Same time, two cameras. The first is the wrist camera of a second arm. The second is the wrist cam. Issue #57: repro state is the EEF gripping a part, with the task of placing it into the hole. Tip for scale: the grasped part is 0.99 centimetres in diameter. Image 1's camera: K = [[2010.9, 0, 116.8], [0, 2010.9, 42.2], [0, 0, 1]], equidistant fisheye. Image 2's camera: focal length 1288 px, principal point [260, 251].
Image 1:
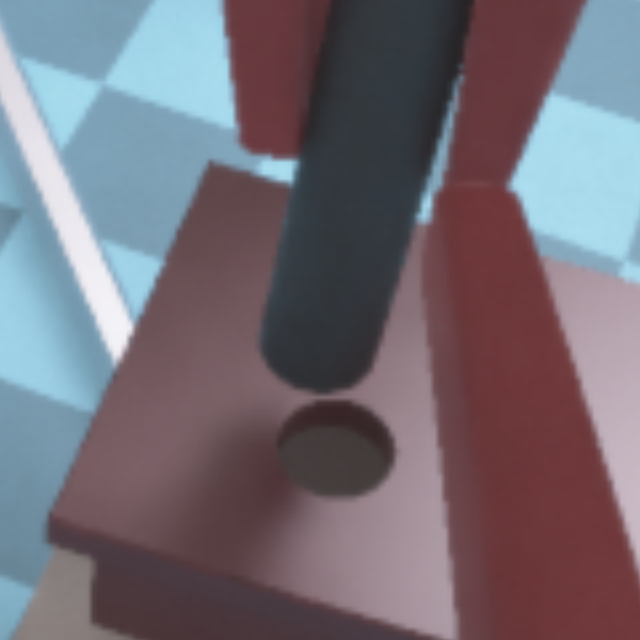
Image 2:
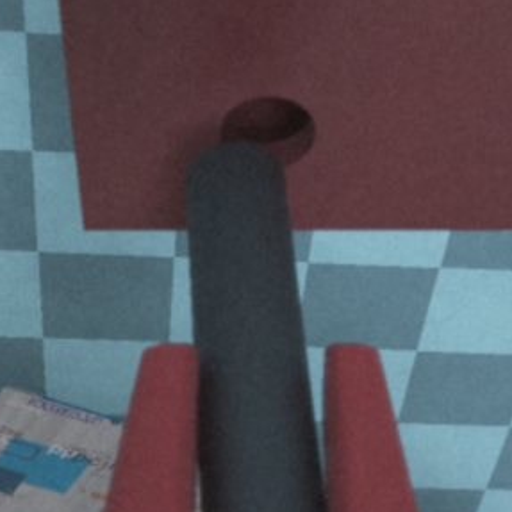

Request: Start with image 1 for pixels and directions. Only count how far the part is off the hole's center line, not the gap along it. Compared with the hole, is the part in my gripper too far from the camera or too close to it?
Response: It's too far from the camera.
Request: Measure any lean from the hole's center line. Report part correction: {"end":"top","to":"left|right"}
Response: {"end":"top","to":"left"}
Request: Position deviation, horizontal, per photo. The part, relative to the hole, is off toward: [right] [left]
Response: Left
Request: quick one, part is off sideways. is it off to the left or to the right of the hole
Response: to the left
